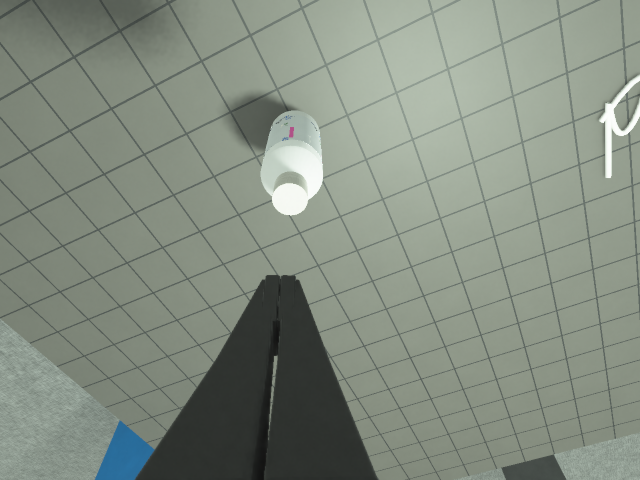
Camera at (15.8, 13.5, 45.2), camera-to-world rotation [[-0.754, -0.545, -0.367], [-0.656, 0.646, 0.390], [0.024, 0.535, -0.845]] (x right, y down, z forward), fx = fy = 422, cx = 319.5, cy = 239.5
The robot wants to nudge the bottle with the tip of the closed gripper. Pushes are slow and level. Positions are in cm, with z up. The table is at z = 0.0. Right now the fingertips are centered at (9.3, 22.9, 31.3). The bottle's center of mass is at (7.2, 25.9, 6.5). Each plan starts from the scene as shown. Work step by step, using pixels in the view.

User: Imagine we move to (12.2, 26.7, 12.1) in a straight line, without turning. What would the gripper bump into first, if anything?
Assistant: Path of the gripper's tip: (281, 292) to (236, 151)
Height above the table: 31.3 cm to 12.1 cm
Nothing is in the way.
Answer: Nothing

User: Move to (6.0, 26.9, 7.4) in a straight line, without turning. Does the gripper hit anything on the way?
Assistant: Path of the gripper's tip: (281, 292) to (295, 176)
Height above the table: 31.3 cm to 7.4 cm
After 16.4 cm, a finger hits the bottle at (285, 186).
Answer: Yes.

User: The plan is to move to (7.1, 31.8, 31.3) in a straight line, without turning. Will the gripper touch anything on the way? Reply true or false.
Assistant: Path of the gripper's tip: (281, 292) to (209, 415)
Height above the table: 31.3 cm to 31.3 cm
Nothing is in the way.
Answer: false
